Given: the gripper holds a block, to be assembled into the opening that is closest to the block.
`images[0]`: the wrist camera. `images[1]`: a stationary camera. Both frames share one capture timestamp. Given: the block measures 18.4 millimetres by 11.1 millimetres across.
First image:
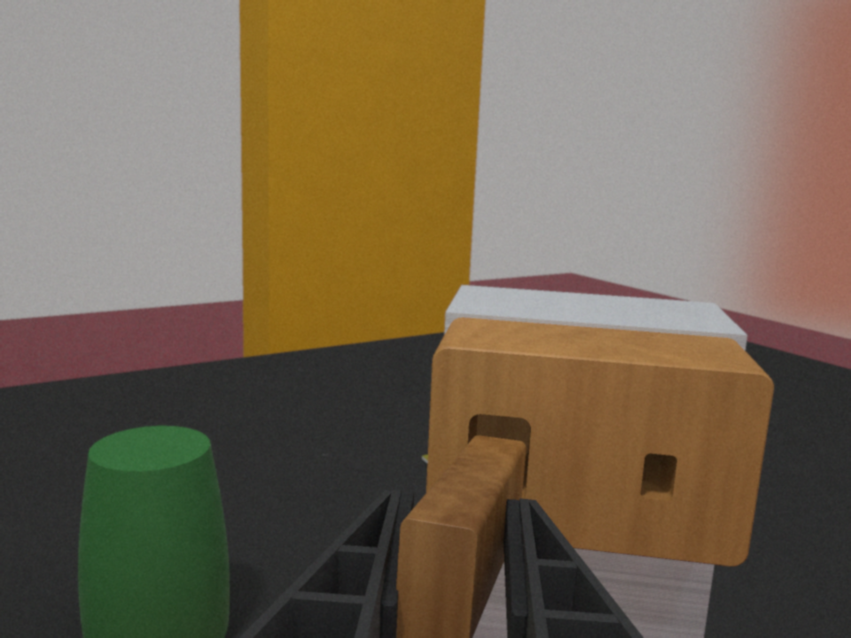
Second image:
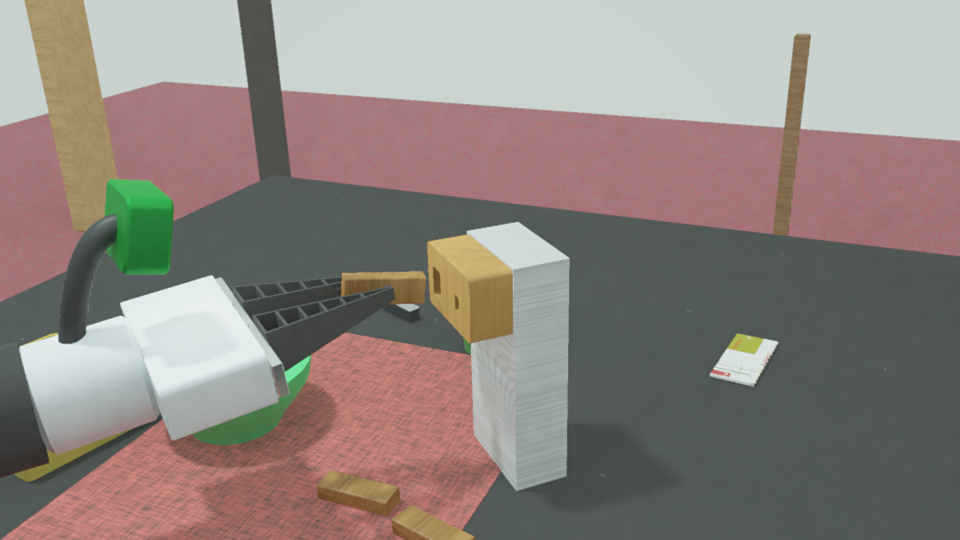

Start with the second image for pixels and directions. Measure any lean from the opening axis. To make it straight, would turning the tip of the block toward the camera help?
No

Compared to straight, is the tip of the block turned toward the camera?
Yes

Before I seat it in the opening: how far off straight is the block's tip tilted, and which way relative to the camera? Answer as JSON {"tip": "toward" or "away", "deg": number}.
{"tip": "toward", "deg": 2.9}

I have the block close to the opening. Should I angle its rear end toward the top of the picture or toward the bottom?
Bottom

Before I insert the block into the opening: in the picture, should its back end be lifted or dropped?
Dropped

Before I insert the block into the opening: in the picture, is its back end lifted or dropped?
Lifted

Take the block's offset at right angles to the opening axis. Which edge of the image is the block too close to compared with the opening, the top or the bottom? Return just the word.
bottom
